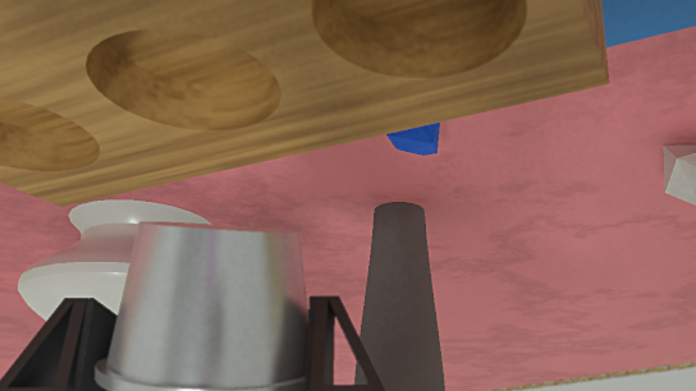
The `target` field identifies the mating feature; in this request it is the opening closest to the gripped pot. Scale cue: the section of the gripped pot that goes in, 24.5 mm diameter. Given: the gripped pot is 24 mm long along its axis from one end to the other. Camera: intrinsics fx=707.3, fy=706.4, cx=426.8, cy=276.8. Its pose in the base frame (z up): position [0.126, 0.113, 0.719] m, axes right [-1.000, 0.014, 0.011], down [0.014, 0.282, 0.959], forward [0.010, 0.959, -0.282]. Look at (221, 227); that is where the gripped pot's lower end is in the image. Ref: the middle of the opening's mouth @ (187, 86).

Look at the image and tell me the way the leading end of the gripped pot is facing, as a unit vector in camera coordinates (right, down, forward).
[0.07, -0.99, -0.08]
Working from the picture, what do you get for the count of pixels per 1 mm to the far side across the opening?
3.1
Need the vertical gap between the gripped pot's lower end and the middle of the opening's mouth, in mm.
23.4 mm
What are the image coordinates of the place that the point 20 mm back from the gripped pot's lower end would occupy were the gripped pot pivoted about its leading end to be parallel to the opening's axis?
(212, 350)
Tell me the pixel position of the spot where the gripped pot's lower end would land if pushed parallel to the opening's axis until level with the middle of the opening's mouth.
(231, 97)
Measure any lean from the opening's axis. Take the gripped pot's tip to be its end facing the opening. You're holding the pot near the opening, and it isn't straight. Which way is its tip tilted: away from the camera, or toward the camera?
toward
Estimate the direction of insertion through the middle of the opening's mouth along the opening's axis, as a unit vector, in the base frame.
[0.00, 0.00, -1.00]
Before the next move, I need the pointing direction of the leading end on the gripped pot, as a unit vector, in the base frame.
[-0.09, -0.36, -0.93]
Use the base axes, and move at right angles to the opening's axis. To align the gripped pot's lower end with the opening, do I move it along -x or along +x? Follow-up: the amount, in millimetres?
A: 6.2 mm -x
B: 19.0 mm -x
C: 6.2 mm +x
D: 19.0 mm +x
C
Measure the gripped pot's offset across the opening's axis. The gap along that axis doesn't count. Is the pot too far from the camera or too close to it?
Too far from the camera, by 1.4 mm.
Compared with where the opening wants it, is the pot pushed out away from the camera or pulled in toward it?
Pushed out
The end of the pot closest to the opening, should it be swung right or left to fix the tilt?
It should be swung right.
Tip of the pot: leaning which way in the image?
Left
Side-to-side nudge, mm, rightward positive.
-7.1 mm
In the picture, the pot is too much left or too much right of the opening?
Too much right
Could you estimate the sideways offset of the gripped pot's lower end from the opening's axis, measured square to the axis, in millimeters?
7.2 mm
